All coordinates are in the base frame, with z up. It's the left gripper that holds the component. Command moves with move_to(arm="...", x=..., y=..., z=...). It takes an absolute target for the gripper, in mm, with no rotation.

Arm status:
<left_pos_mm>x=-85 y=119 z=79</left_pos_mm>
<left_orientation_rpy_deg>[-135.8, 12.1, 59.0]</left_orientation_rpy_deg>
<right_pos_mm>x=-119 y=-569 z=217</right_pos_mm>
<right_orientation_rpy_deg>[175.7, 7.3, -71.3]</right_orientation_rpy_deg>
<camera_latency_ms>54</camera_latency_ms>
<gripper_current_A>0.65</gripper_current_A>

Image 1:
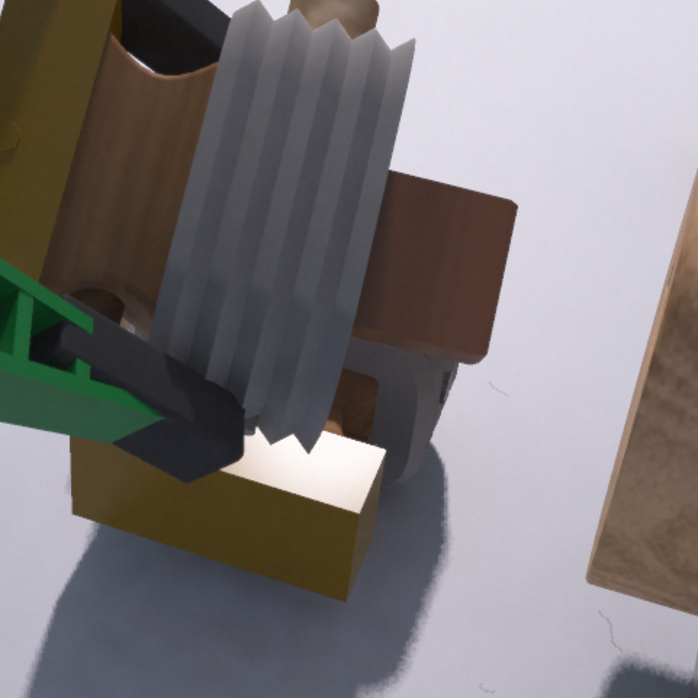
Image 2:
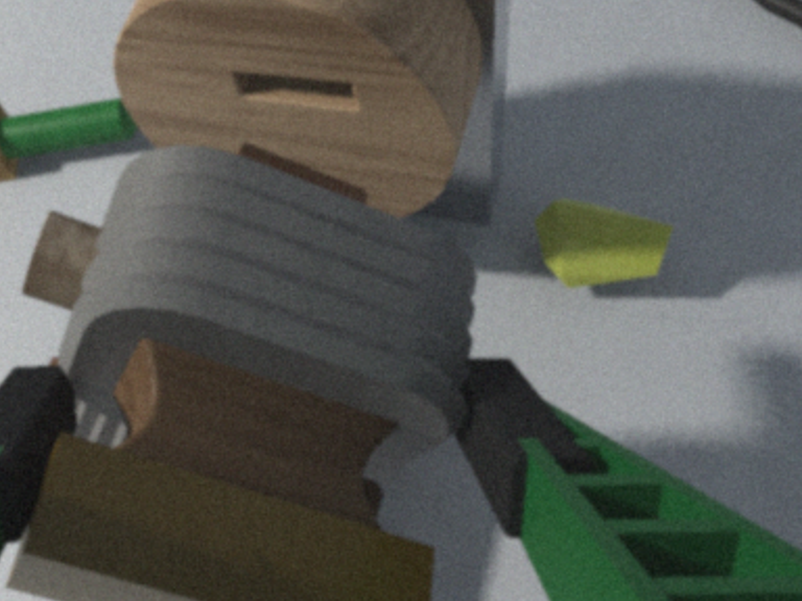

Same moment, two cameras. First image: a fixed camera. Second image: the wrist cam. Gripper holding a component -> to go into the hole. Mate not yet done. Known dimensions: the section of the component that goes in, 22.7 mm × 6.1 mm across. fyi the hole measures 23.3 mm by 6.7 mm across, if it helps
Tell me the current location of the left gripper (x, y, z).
x=-85 y=119 z=79

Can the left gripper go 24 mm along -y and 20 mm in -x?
move_to(arm="left", x=-105, y=95, z=79)
